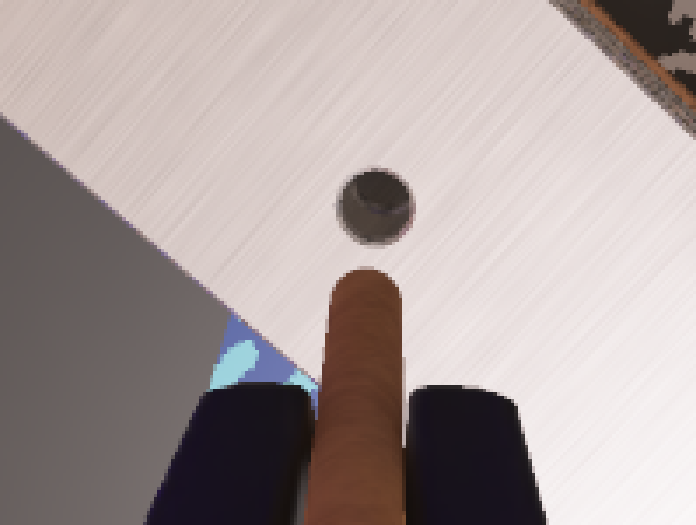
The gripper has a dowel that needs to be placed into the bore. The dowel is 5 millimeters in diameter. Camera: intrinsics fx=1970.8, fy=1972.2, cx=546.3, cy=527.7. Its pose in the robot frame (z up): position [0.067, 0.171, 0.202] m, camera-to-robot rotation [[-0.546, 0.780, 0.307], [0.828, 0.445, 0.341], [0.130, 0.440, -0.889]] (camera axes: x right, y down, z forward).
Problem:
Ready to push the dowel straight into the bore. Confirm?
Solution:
No. Tilt the dowel's rear end 3 degrees left, pivoting on its tip. Shift the dowel 1.9 mm left and 0.9 mm toward the bottom of the picture. Then push it straight in.
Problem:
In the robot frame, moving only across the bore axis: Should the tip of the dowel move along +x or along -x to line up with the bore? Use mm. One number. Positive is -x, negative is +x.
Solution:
-1.8
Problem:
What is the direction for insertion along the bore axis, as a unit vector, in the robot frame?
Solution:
[0.03, 0.15, -0.99]
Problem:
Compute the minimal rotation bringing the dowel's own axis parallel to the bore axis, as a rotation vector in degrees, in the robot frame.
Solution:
[3, 0, 0]
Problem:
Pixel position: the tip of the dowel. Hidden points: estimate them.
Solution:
[366, 300]
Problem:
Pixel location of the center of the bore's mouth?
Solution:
[375, 207]
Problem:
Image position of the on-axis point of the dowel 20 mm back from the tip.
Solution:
[361, 388]
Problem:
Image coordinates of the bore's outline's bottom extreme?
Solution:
[376, 242]
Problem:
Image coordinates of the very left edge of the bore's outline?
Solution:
[339, 207]
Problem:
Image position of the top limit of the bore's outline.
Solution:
[374, 171]
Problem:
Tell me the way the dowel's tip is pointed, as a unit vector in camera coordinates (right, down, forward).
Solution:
[-0.07, -0.37, 0.93]
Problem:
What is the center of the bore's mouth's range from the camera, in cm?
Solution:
17.5 cm
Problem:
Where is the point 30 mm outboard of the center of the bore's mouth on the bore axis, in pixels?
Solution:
[348, 286]
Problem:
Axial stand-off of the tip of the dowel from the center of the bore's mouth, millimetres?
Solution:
Unclear from nearly end-on: about 30 to 49 mm. A look from the side would help.
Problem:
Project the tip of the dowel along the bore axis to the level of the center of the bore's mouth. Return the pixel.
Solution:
[396, 196]
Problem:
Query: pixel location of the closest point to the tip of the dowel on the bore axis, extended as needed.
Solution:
[339, 314]
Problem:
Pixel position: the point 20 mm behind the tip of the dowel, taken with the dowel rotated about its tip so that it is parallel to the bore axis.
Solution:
[342, 380]
